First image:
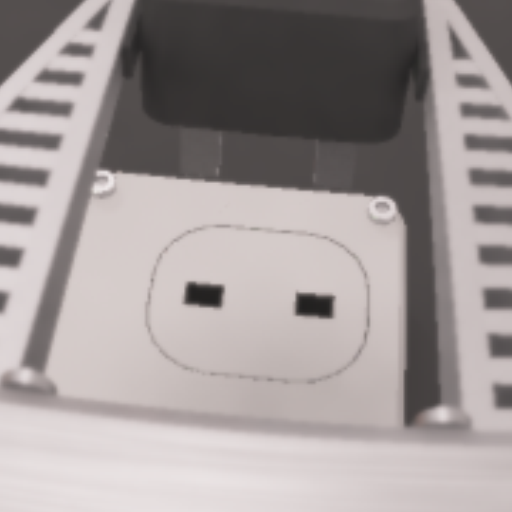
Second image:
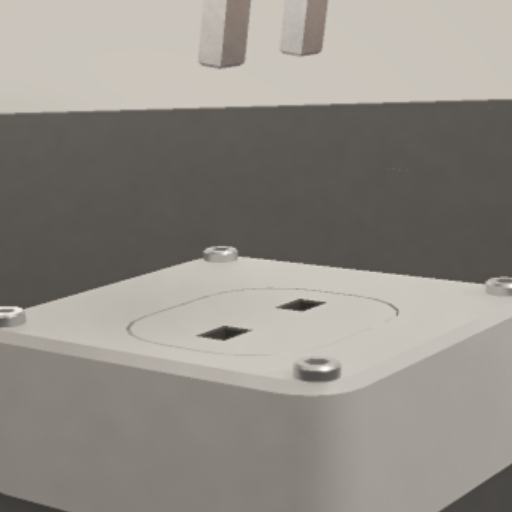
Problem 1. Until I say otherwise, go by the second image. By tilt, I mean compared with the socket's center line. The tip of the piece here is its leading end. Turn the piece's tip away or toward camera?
toward
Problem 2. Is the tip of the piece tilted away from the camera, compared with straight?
Yes
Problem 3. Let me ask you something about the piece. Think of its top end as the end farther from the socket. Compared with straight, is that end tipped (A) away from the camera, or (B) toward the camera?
B
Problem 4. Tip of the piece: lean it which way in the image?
Right
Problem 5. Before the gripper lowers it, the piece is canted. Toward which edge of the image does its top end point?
Right
